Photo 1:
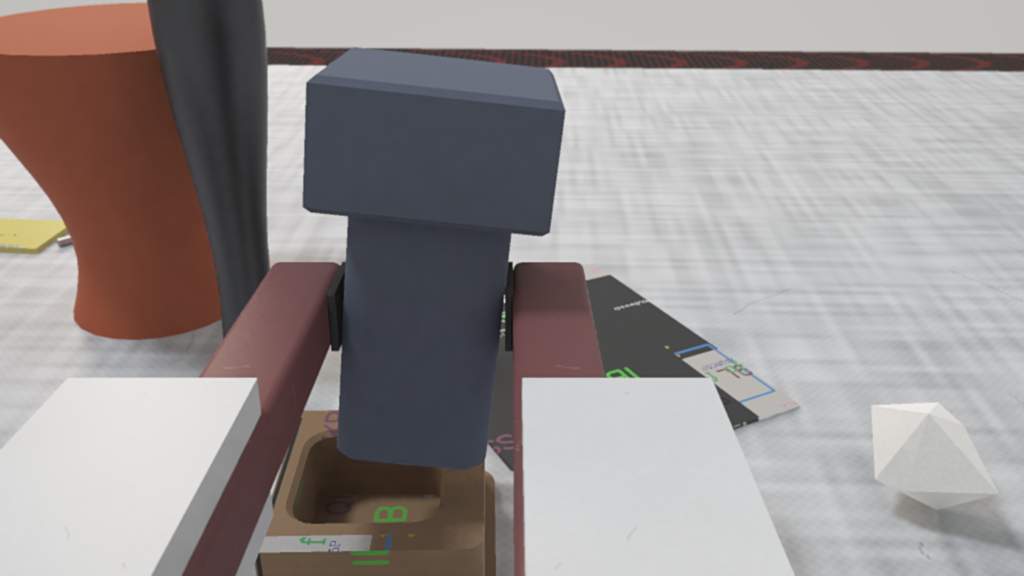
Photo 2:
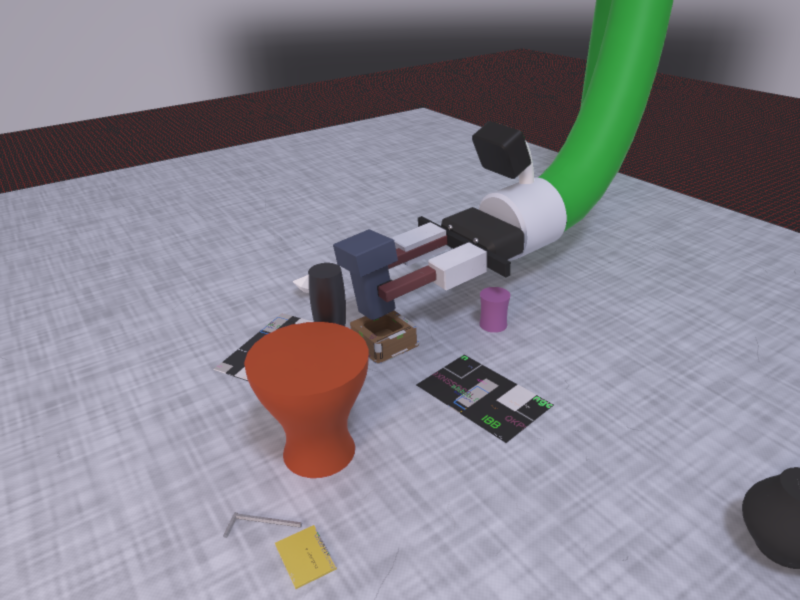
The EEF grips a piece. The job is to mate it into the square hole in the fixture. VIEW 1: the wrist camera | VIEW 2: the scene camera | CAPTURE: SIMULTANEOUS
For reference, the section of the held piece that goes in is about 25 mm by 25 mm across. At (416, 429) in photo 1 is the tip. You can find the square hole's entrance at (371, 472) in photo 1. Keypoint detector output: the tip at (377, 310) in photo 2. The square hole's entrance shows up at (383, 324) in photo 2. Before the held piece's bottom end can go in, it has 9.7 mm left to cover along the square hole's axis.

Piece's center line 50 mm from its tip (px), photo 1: (438, 150)
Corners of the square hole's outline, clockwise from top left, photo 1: (312, 432), (444, 430), (438, 518), (286, 520)
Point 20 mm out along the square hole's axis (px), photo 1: (363, 378)
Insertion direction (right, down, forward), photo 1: [0.00, 0.90, 0.44]
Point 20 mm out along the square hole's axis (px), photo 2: (382, 303)
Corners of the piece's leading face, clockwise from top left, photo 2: (357, 311), (380, 299), (396, 309), (373, 320)
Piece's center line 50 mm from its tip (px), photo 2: (365, 255)
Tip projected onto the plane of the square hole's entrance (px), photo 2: (377, 320)
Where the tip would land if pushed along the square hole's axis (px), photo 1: (418, 473)

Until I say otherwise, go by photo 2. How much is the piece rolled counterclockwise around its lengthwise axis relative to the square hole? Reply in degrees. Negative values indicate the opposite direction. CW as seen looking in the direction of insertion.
-1

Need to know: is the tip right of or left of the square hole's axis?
Left

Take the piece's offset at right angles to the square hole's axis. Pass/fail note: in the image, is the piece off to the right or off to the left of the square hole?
Off to the left

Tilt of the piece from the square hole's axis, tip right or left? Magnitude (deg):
Right, 8°

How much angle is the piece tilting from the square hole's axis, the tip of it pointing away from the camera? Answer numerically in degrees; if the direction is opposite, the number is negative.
-3

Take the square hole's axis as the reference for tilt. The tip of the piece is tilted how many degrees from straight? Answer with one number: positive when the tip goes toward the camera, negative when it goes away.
+3°

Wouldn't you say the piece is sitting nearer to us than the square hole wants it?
No
